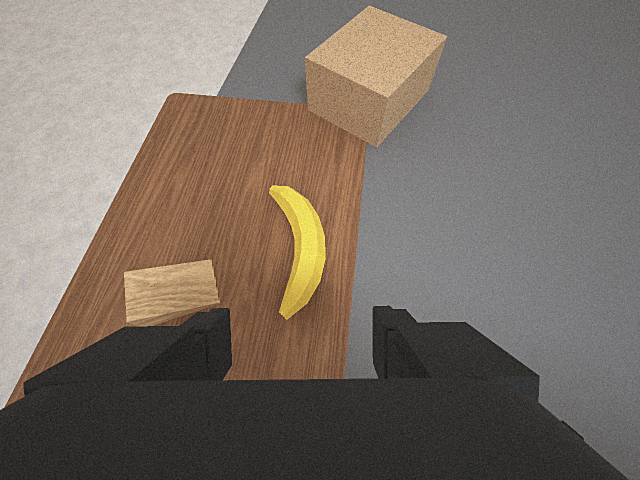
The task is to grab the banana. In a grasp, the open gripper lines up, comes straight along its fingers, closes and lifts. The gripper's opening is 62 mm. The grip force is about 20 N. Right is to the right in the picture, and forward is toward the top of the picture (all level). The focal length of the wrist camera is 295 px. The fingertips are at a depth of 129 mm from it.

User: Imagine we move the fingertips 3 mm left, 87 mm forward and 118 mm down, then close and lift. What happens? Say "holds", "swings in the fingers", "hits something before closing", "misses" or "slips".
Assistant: holds
